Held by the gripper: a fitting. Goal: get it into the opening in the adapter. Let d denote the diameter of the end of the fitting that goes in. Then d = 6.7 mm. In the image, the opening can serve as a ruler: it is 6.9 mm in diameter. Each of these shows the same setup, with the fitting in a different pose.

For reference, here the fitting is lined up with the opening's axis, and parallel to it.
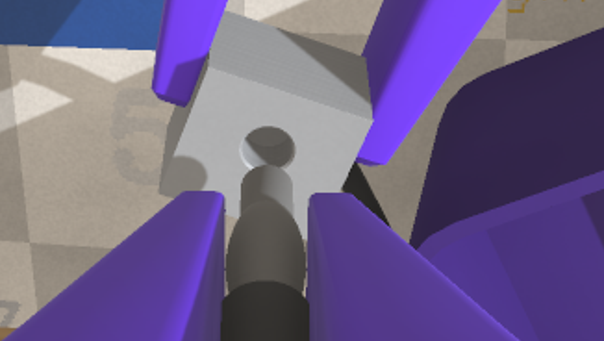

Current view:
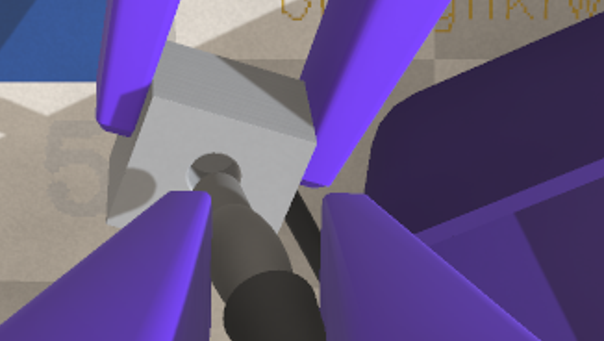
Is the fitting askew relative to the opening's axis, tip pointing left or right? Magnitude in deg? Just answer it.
11 degrees left
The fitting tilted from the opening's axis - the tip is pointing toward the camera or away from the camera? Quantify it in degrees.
2 degrees away
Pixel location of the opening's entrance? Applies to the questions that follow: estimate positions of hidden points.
[213, 176]
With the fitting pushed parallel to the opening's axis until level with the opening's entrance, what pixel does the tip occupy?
[213, 158]
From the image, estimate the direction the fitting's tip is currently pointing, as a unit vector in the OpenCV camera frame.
[-0.24, -0.43, 0.87]

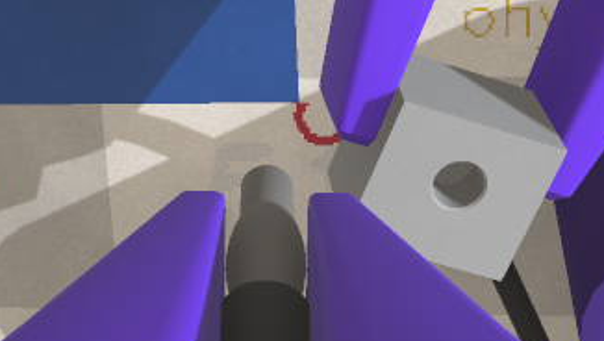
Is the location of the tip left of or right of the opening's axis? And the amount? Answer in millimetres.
23.9 mm left
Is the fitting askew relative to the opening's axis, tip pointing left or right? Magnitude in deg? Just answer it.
6 degrees right
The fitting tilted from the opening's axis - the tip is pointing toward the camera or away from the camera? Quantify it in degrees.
2 degrees toward
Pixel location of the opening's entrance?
[458, 186]
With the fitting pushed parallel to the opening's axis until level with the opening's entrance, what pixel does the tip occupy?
[266, 184]
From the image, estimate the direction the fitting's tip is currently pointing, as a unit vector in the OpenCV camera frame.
[0.02, -0.51, 0.86]

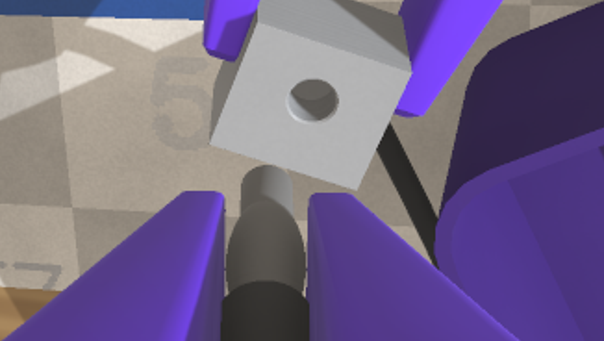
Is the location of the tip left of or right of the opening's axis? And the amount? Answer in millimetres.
6.3 mm left
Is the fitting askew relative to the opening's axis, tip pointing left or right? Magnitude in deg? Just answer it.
0 degrees
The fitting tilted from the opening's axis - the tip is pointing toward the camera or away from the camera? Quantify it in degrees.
0 degrees
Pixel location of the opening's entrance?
[312, 101]
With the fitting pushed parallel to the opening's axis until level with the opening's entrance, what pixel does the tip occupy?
[268, 101]
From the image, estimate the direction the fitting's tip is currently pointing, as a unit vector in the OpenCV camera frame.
[0.02, -0.51, 0.86]

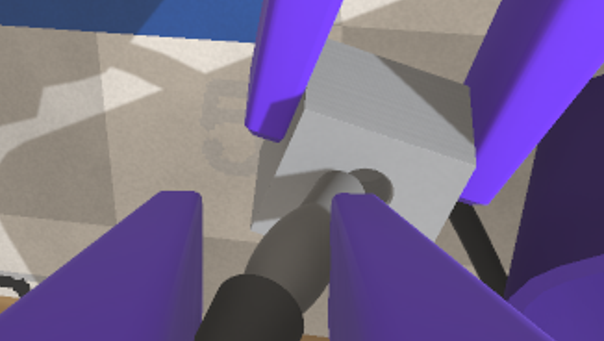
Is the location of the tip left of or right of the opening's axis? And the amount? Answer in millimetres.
2.9 mm left
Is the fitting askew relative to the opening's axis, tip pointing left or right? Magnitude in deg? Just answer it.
18 degrees right
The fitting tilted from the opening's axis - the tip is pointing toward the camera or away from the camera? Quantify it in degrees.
5 degrees away
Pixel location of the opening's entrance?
[364, 191]
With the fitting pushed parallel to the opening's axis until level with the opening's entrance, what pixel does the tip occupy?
[341, 186]
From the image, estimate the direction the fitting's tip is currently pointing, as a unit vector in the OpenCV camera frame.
[0.39, -0.46, 0.80]

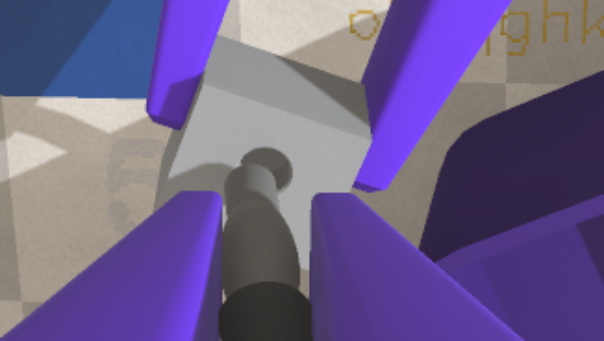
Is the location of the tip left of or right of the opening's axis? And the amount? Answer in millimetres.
1.8 mm left
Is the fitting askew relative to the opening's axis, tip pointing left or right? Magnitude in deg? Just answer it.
5 degrees left
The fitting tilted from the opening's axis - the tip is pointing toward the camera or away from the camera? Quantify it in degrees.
6 degrees toward
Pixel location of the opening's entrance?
[263, 172]
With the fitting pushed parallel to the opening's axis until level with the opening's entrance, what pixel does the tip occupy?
[250, 172]
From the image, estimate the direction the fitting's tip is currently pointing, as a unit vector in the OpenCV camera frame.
[-0.06, -0.52, 0.85]

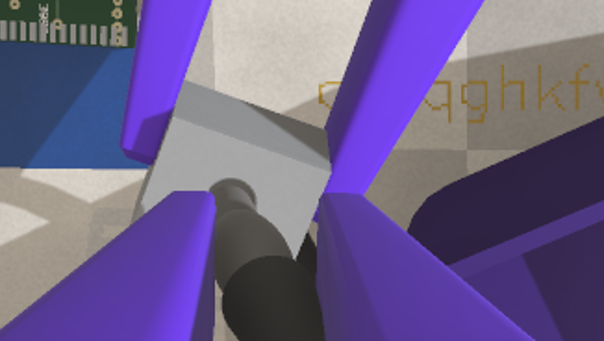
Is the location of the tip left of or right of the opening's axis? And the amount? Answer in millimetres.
0.3 mm left
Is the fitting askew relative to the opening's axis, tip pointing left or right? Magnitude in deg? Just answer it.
12 degrees left
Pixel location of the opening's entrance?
[229, 203]
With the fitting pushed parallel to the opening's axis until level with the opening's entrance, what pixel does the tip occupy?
[229, 175]
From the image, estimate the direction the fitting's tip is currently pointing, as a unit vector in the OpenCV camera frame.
[-0.19, -0.32, 0.93]

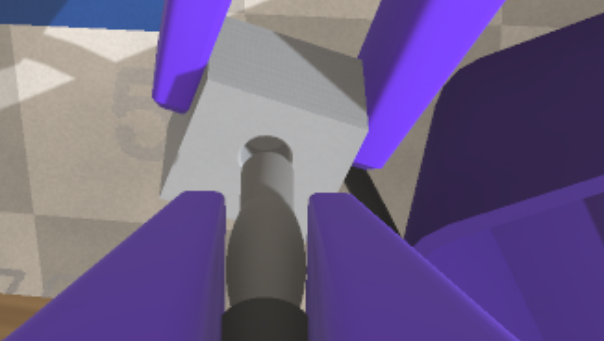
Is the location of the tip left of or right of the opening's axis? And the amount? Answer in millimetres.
0.3 mm right
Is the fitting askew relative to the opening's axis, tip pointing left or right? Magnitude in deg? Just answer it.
0 degrees
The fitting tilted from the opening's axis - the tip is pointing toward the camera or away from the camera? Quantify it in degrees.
5 degrees toward
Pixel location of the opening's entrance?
[265, 157]
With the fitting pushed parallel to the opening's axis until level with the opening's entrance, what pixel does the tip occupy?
[268, 118]
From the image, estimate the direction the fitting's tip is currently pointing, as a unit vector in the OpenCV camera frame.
[0.02, -0.63, 0.78]
